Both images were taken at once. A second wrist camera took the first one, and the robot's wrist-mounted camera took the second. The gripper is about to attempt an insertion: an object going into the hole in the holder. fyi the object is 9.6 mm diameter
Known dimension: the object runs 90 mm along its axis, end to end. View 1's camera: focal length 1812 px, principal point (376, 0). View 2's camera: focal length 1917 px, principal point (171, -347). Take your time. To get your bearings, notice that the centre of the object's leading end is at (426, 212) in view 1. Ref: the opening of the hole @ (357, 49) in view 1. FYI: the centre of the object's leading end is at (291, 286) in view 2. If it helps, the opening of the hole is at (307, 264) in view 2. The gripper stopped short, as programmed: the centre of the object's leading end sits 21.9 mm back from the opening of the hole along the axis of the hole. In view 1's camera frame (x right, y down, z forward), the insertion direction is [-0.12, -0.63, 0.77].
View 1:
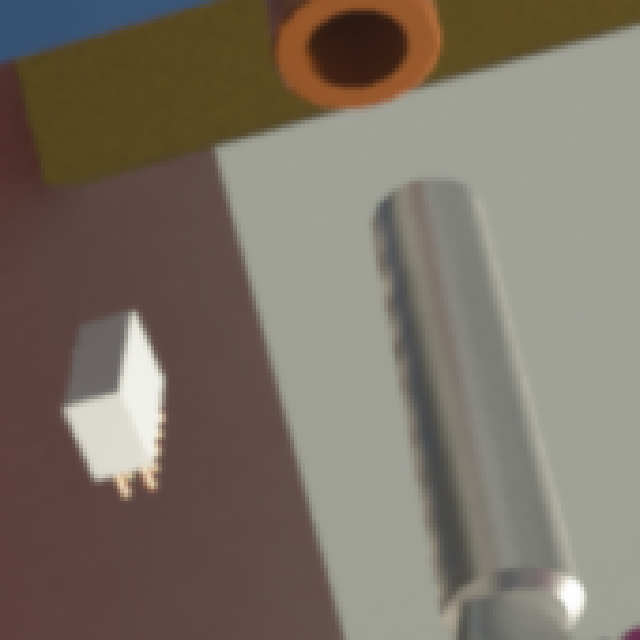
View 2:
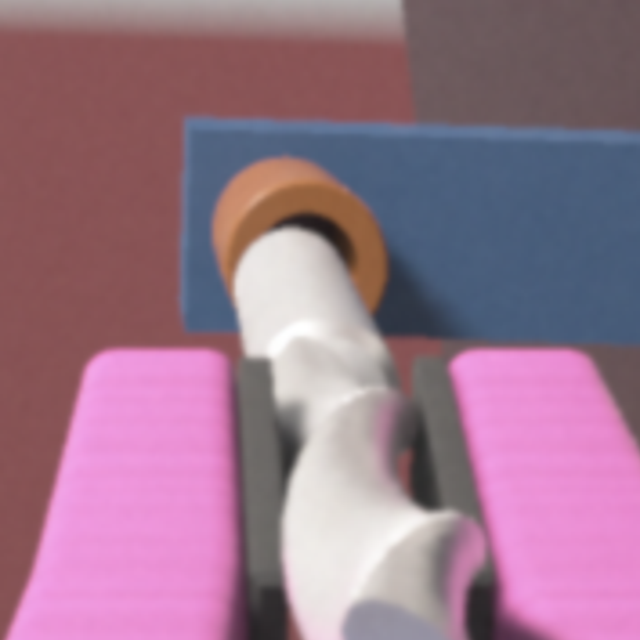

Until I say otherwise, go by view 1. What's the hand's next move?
Tilt the object's rear end 2.3° farther from the camera, pivoting on its leading end. Move the object 3.4 mm left. Then guide it straight in.
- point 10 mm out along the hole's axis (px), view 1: (369, 121)
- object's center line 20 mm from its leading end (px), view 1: (465, 391)
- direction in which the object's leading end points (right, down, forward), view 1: [-0.13, -0.59, 0.79]
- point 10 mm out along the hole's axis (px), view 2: (316, 279)
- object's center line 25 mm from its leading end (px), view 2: (312, 348)
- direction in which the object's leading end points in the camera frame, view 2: [0.00, 0.15, 0.99]
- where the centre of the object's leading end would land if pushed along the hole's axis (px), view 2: (272, 253)
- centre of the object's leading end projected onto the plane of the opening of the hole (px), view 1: (393, 46)
